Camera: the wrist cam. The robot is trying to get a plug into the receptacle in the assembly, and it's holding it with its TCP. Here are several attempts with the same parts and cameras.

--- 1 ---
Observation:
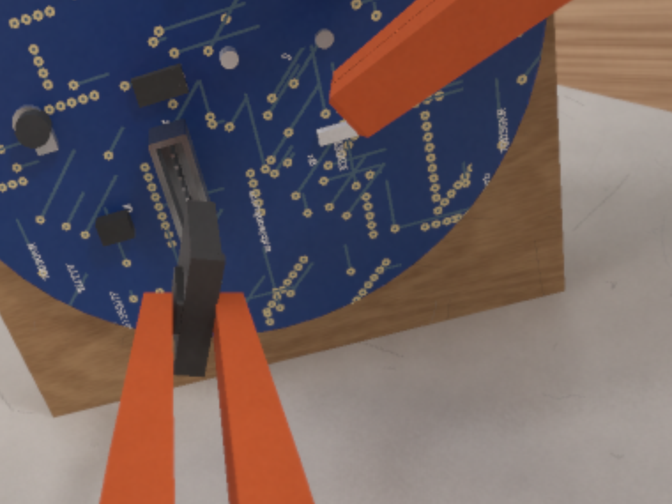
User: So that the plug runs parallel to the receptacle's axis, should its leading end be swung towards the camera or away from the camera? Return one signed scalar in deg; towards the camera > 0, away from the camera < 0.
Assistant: -4
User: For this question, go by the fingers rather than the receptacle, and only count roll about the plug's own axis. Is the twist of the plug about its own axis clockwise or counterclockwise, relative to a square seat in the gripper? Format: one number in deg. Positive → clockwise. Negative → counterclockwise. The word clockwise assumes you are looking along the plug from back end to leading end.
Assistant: 6
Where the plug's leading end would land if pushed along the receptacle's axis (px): (189, 210)
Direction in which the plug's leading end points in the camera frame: [-0.02, -0.61, 0.80]

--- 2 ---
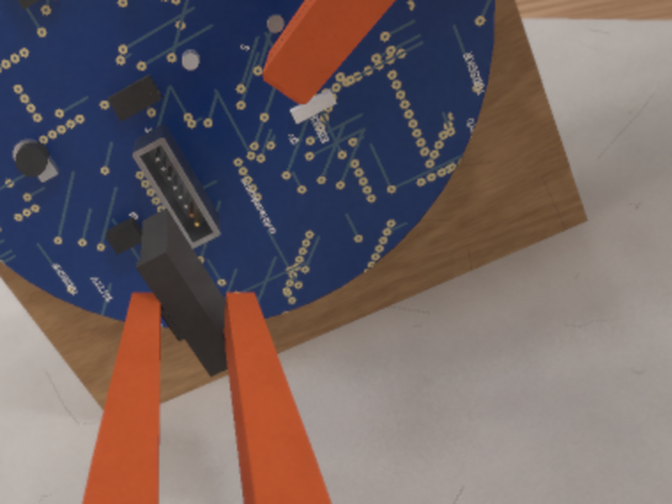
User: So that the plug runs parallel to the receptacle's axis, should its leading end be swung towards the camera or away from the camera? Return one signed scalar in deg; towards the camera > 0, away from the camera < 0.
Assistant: 1
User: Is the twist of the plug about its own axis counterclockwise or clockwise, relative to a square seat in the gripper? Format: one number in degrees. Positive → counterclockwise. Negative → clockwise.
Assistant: 30
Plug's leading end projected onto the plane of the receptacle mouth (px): (188, 200)
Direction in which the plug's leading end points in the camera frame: [0.00, -0.50, 0.87]

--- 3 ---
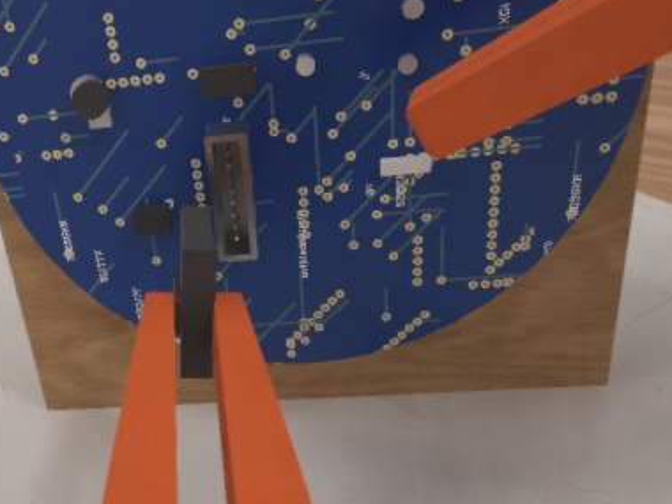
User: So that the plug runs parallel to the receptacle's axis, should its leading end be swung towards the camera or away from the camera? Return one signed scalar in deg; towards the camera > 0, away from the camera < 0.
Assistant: 0
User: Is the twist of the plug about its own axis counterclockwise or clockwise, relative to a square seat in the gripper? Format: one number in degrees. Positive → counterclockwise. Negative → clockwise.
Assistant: 0
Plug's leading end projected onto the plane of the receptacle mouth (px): (199, 238)
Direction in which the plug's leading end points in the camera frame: [0.00, -0.50, 0.87]
